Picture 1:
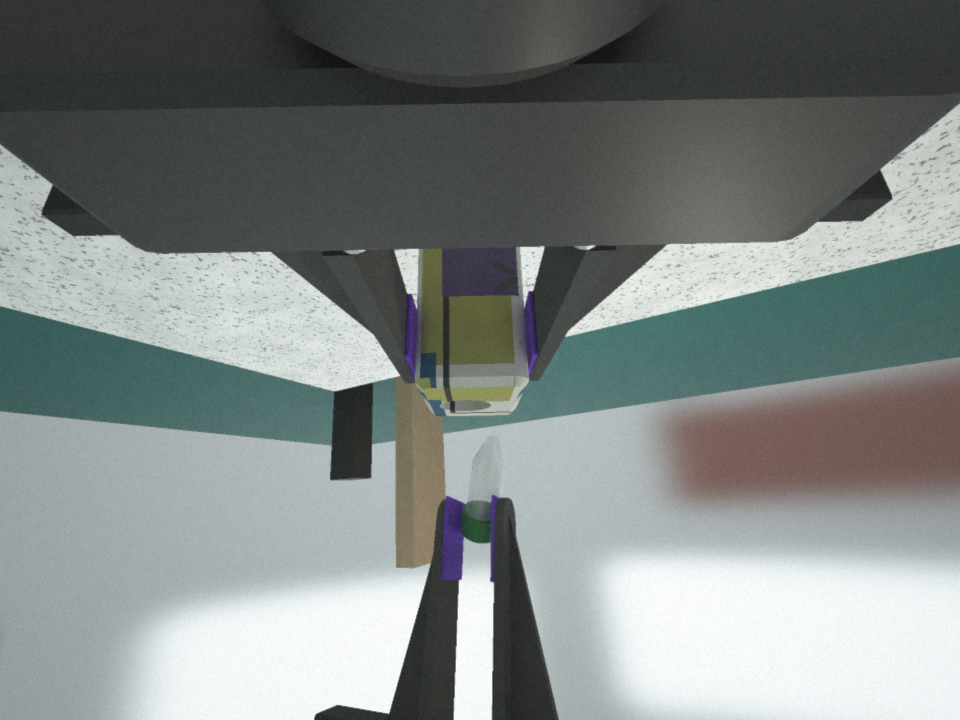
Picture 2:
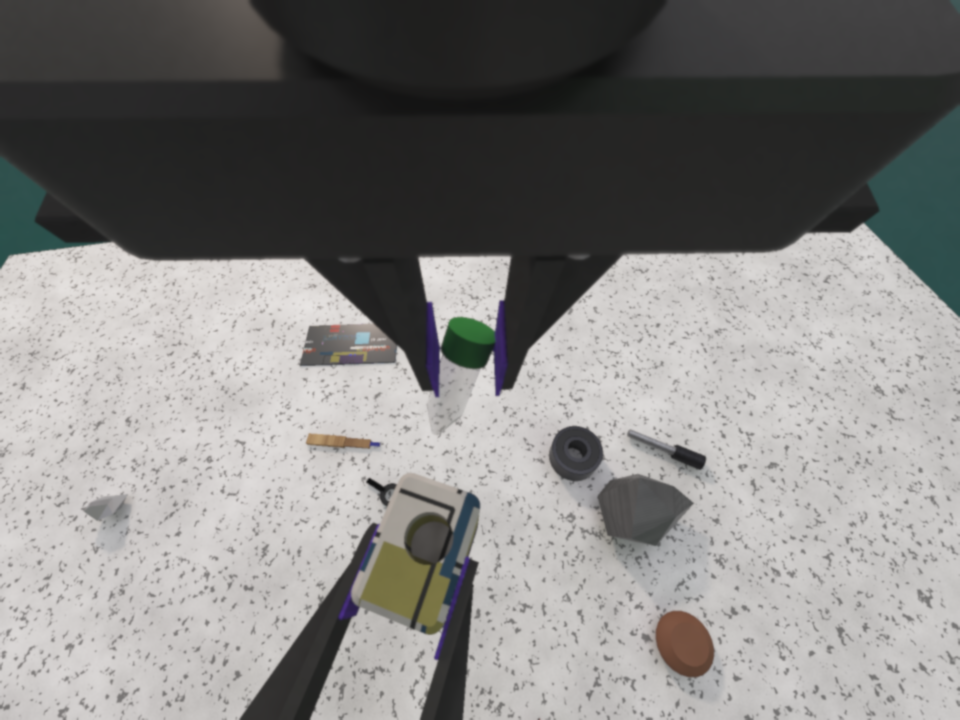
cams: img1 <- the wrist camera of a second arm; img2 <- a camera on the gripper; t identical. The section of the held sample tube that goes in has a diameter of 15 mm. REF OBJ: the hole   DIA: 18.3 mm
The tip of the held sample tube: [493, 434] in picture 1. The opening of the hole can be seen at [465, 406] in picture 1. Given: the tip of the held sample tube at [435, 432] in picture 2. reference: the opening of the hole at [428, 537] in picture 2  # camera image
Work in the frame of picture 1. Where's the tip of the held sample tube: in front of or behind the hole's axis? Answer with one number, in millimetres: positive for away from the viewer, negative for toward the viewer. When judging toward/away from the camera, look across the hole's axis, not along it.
37.9
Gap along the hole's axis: 5.0 mm
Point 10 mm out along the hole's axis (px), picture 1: [466, 434]
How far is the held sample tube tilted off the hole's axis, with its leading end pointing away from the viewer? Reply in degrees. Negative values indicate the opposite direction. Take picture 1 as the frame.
-31
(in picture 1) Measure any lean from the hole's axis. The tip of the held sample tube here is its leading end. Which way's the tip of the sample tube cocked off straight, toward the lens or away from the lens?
Toward
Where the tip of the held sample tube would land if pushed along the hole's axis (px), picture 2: [436, 436]
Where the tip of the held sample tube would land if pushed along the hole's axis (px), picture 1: [493, 423]
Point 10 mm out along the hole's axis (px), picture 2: [426, 533]
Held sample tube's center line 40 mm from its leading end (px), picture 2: [465, 351]
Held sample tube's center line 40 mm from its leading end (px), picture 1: [481, 513]
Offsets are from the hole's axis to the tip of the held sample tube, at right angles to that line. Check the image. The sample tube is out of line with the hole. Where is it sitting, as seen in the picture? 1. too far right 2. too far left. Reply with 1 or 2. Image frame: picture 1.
1
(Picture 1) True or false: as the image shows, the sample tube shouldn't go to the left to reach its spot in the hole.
False
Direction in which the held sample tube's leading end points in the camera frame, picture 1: [0.13, -0.96, -0.23]
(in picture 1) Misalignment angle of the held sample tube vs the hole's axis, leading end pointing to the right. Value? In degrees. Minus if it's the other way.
9
